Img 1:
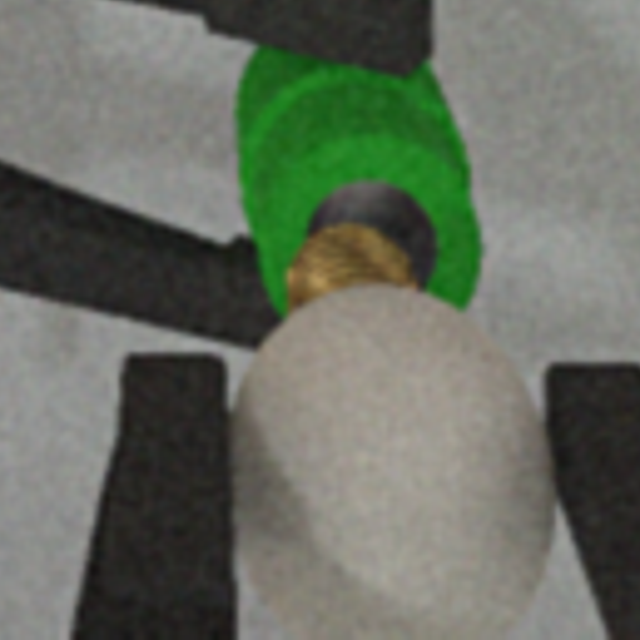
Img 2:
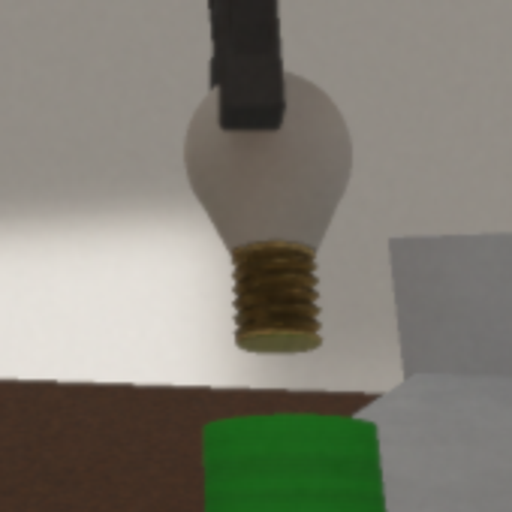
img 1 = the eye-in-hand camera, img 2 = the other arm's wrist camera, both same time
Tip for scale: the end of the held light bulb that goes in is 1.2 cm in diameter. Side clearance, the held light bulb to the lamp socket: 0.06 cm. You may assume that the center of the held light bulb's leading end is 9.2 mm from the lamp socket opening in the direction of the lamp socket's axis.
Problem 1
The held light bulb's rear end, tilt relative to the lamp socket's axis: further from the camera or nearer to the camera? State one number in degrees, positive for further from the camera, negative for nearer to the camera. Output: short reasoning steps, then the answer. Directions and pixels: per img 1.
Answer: If it were straight, the held light bulb would be seen about 28° from end-on
It's seen about 28° from end-on
Its rear end leans 28 - 28 = 0°
Answer: 0
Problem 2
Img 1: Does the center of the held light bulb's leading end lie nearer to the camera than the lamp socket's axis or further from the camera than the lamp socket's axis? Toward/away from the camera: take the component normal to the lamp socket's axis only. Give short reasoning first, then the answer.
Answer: Img 1: leading end at (349, 285), lamp socket at (370, 248)
Img 2: leading end at (278, 345), lamp socket at (289, 427)
Let g be the gap along the axis, d the offset away from img 1's camera, and s the offset to the right in img 1
s ≈ -2.7 mm
In img 1 it looks 2.5 mm out along the axis: 0.45 g + 0.89 d + 0.02 s = 2.5
In img 2 it looks 9.6 mm out along the axis: 0.99 g - 0.04 d - 0.12 s = 9.6
Solving: g = 9.3 mm, d = -1.8 mm
Answer: Nearer
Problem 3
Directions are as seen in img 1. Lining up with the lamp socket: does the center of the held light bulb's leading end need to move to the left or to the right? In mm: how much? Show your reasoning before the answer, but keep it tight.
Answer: Leading end at (349, 285), lamp socket at (370, 248)
Gap along the axis ≈ 9.2 mm
Pushed straight in, it lands at (339, 236)
Its miss has a component of 27.8 px to the left
Scale that way ≈ 10.17 px/mm
Offset = 27.8 / 10.17 = 2.7 mm
Answer: Right, 2.7 mm
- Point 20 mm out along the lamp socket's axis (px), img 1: (398, 366)
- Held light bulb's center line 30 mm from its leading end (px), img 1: (393, 502)
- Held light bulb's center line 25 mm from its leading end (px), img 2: (268, 163)
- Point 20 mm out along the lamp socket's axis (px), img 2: (279, 268)
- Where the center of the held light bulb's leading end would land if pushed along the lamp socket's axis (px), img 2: (283, 424)
